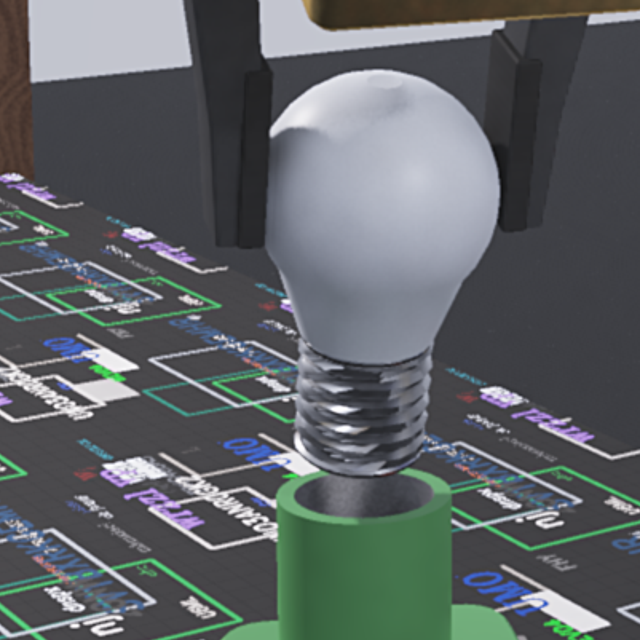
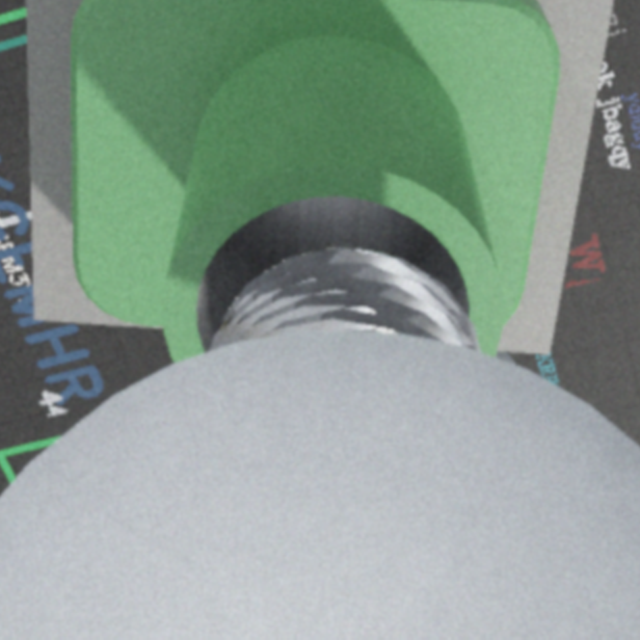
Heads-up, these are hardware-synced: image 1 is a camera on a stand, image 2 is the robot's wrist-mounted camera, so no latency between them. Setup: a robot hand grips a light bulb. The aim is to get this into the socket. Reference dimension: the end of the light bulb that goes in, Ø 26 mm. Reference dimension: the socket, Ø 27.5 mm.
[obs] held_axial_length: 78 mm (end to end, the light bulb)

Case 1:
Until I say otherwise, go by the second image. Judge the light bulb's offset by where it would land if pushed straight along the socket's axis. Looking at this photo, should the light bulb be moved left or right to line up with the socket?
It should be moved left.

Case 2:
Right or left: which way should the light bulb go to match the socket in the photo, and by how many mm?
Left, 1.0 mm

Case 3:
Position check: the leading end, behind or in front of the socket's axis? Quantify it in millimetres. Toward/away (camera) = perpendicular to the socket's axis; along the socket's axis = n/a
0.2 mm in front

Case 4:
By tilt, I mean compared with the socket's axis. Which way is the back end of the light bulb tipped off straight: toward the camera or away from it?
The back end is tipped toward the camera.

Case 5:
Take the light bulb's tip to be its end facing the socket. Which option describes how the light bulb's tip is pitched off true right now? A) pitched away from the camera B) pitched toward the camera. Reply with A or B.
A
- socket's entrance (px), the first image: [364, 493]
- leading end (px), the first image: [358, 446]
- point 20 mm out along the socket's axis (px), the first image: [363, 395]
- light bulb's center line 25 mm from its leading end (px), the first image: [366, 333]
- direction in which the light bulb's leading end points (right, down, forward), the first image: [-0.09, 0.92, 0.38]
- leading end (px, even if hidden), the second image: [344, 374]
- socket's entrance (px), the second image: [332, 318]
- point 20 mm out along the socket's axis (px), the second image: [333, 445]
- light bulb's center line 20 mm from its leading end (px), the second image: [344, 472]
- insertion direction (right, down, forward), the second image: [0.02, -0.42, 0.91]
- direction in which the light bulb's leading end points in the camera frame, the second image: [0.04, -0.20, 0.98]
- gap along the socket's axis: 9.8 mm
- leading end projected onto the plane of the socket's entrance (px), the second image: [342, 316]
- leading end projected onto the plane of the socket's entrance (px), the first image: [359, 494]

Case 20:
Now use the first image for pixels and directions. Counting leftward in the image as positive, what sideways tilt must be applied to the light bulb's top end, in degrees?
4°

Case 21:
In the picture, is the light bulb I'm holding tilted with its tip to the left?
Yes
